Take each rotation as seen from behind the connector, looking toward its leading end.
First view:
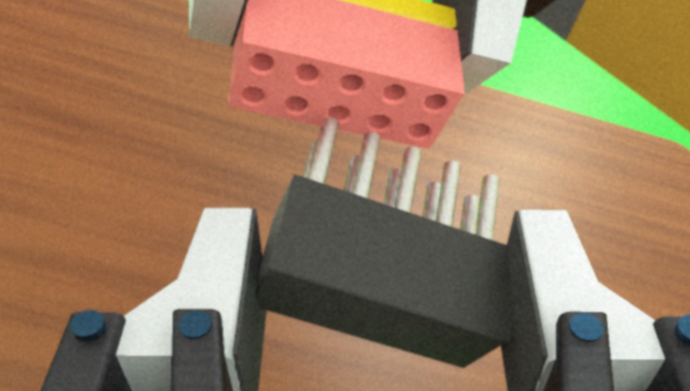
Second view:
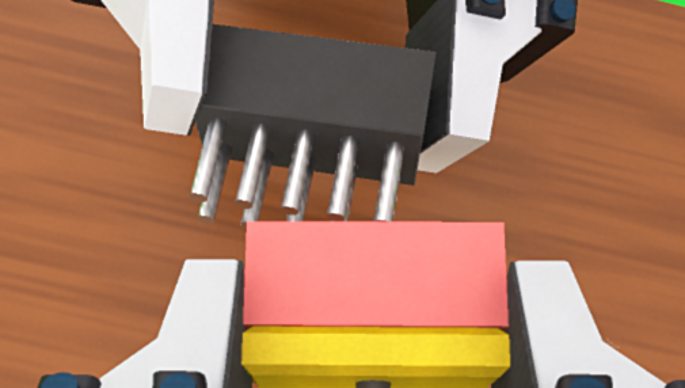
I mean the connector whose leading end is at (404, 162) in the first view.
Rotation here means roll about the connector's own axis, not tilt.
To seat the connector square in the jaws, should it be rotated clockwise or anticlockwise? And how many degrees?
Anticlockwise, 17.8°
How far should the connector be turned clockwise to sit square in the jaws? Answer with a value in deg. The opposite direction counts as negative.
-17.8
